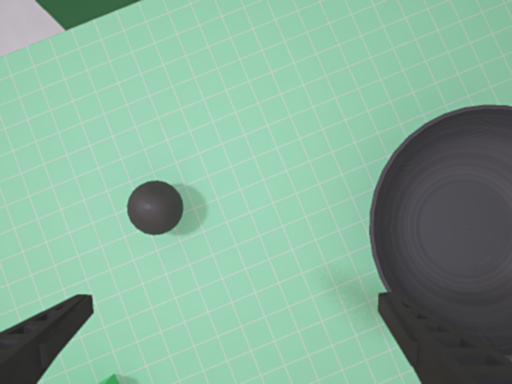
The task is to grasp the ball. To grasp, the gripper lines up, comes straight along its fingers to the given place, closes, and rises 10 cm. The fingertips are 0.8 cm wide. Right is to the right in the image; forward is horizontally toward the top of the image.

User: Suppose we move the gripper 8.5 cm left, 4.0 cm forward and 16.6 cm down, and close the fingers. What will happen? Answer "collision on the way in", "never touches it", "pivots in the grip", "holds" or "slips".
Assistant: holds

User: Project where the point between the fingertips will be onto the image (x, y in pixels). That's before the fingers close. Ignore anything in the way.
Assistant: (141, 210)
